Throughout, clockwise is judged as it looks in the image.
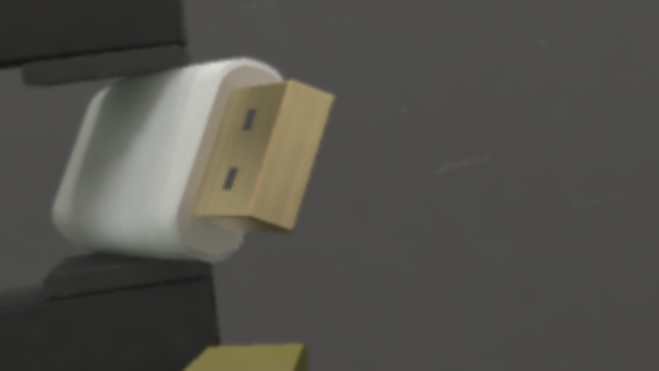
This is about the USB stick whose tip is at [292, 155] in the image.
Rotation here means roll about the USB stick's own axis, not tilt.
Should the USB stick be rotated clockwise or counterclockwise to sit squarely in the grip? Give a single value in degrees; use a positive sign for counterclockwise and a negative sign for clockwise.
26
